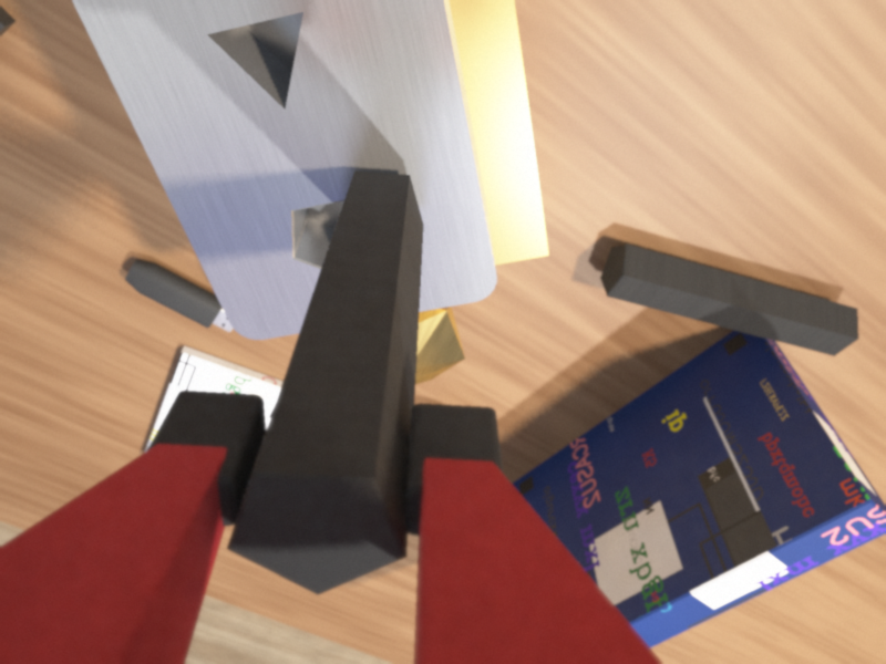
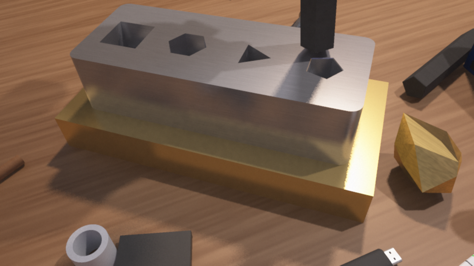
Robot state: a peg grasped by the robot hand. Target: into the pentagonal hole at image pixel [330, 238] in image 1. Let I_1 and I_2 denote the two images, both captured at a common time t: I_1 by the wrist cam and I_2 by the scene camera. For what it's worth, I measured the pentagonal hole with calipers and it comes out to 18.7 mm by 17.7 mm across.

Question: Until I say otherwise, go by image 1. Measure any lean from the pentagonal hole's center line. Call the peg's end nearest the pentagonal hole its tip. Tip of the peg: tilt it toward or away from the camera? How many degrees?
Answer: Toward, 5°

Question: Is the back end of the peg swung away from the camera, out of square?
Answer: No

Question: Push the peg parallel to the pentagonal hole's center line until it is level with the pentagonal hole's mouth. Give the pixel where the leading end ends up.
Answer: x=382, y=199

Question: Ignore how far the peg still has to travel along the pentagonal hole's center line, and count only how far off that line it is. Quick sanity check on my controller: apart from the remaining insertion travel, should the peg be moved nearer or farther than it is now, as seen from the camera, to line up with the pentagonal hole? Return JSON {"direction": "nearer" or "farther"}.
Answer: {"direction": "farther"}

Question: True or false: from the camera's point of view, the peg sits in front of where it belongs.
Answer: True

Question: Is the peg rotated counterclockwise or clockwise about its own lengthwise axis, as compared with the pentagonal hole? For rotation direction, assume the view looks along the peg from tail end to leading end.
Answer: clockwise

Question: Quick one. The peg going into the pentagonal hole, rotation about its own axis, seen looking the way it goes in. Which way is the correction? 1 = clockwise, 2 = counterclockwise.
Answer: 2

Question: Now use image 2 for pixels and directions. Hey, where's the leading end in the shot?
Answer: x=317, y=44

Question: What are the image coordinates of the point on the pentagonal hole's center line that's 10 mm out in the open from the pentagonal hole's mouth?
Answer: x=326, y=51

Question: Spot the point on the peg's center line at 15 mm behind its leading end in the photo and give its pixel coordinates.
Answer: x=318, y=19

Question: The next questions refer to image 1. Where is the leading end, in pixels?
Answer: x=381, y=208

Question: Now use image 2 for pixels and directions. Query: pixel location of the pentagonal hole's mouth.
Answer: x=324, y=67

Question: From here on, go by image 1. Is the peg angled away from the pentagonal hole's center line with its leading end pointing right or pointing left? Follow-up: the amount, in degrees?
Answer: 1° right

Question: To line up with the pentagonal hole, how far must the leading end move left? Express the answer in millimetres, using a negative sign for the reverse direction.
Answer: 9.3

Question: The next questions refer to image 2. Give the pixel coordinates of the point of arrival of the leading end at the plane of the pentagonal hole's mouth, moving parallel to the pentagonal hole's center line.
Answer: x=316, y=50

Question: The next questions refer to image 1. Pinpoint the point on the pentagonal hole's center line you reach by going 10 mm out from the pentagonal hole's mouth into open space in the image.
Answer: x=323, y=261

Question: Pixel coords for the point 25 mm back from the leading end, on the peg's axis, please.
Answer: x=371, y=259

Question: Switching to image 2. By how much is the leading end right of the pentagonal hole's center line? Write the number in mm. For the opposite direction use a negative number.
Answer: -5.1

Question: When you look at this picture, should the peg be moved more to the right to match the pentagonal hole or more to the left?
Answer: right
